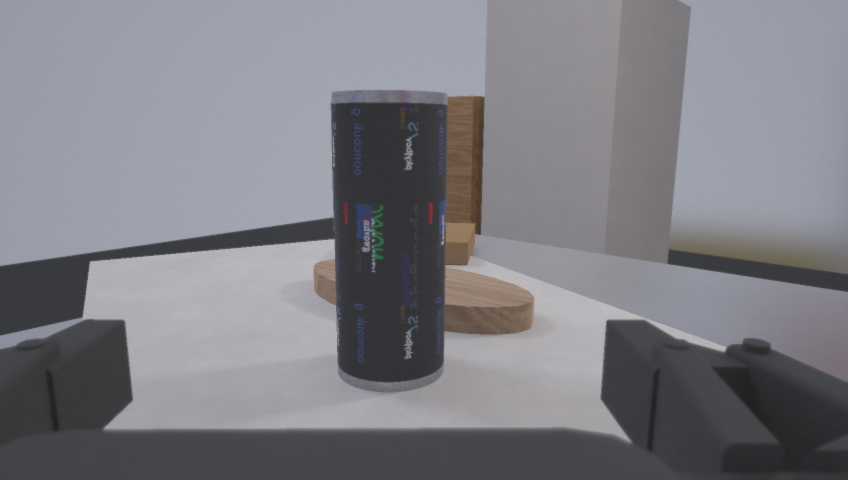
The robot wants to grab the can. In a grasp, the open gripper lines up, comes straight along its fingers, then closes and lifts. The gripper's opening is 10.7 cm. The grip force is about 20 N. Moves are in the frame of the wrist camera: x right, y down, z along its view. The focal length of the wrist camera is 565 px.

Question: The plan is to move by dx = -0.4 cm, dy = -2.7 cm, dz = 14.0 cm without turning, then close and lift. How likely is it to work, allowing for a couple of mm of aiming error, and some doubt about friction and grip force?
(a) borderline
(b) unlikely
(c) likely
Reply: c

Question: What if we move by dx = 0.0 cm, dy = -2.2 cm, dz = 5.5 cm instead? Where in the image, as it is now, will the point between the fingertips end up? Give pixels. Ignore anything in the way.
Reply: [384, 255]

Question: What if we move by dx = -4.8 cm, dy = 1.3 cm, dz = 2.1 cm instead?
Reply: [193, 391]

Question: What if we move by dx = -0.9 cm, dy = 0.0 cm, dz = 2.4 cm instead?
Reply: [344, 341]
